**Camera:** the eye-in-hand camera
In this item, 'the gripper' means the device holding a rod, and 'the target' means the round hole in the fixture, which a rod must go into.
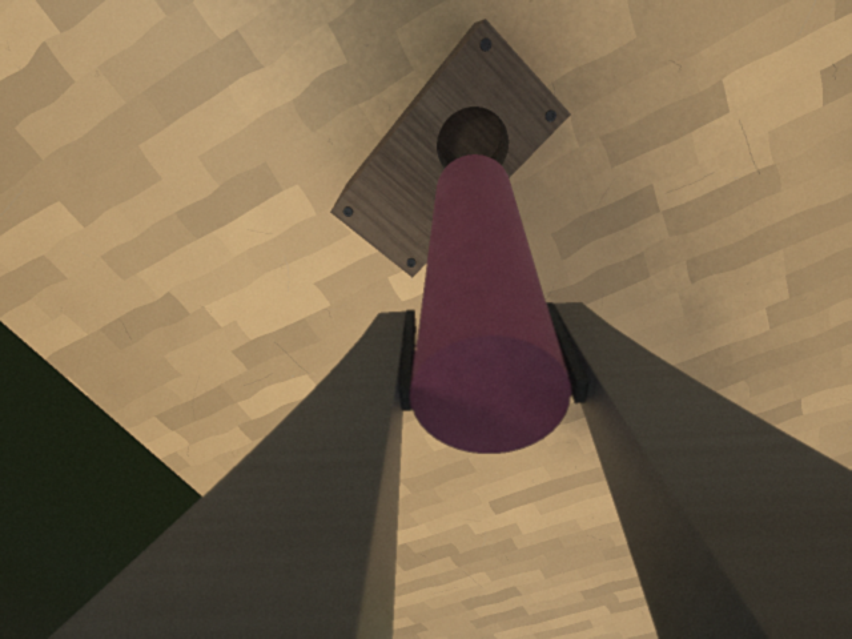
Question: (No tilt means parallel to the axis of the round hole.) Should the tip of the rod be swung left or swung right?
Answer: It should be swung left.
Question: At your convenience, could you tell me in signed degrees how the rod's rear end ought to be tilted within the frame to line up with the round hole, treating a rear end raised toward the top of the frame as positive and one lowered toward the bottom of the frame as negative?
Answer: +3°
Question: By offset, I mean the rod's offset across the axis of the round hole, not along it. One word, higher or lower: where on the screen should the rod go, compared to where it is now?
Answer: higher
